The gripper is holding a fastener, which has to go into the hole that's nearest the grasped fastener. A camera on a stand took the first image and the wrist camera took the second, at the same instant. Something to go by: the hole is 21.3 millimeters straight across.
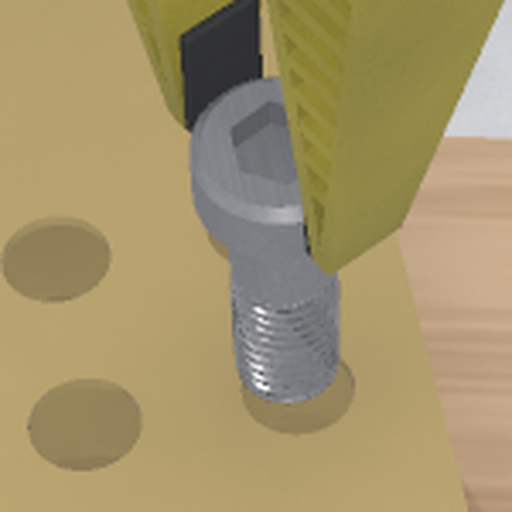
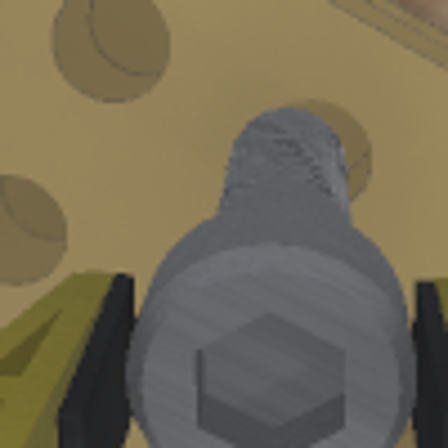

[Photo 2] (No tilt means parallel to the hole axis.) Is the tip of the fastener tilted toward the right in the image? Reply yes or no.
no
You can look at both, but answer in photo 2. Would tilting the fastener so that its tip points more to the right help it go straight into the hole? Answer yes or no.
yes
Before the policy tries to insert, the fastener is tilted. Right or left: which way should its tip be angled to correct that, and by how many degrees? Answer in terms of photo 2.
Right, 5.2 degrees
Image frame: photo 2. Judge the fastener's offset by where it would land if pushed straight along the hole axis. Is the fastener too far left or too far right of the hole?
left
